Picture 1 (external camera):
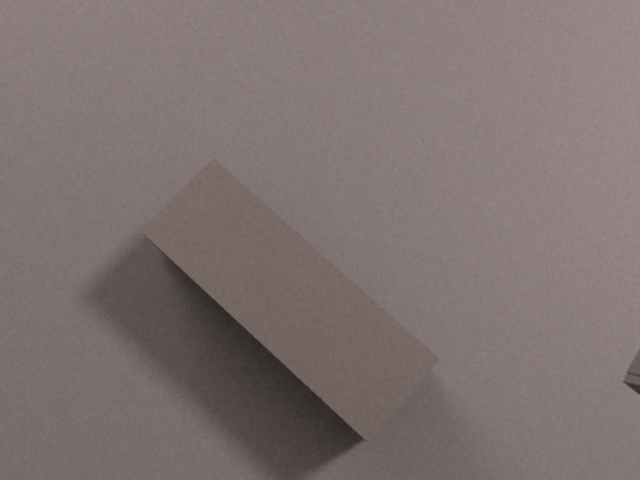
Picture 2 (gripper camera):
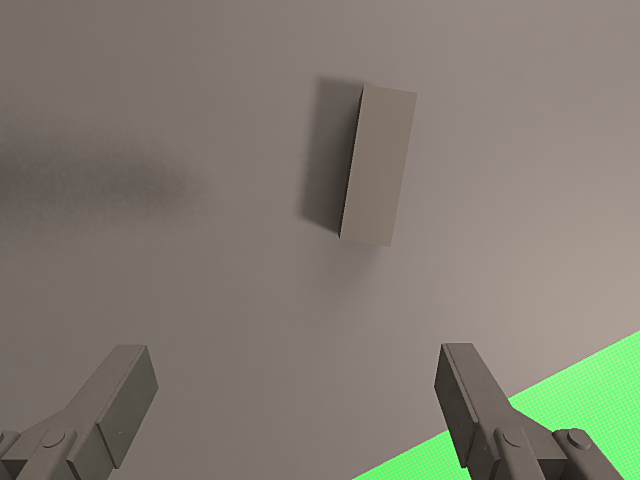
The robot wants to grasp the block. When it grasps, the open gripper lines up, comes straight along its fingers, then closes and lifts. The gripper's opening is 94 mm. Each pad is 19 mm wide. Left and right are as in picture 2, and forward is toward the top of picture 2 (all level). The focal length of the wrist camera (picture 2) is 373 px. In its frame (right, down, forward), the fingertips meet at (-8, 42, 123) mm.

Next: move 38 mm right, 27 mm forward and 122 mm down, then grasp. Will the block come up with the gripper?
Yes.

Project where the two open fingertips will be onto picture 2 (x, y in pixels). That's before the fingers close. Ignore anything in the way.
(294, 241) and (440, 240)

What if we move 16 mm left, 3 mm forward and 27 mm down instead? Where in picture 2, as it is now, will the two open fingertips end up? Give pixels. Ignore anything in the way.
(144, 328) and (376, 326)

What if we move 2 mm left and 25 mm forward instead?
(144, 292) and (434, 291)

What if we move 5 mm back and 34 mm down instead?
(190, 343) and (412, 342)

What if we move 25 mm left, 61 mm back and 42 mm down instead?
(146, 451) and (349, 451)

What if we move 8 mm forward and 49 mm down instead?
(201, 302) and (405, 301)
